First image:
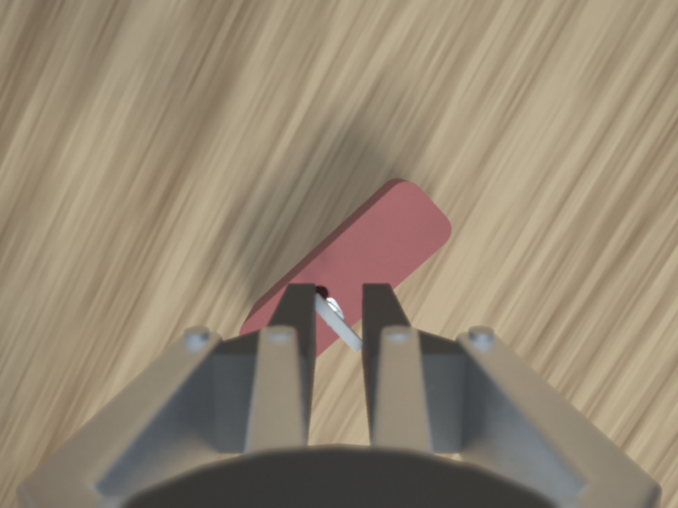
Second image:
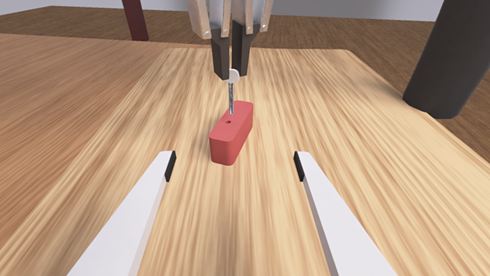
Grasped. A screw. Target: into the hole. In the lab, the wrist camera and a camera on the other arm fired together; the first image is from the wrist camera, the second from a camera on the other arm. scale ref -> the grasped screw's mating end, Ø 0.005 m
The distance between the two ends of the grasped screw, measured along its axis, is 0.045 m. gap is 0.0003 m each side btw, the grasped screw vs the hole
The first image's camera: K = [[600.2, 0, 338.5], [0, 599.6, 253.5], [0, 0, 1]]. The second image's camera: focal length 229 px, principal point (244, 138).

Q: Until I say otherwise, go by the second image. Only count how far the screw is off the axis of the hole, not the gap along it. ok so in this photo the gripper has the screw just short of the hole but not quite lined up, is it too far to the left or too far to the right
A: too far to the right
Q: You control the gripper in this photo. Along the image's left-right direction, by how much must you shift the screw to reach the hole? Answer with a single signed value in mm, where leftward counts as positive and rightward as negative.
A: +4 mm
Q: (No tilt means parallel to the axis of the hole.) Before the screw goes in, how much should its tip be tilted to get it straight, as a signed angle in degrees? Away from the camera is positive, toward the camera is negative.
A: +9°
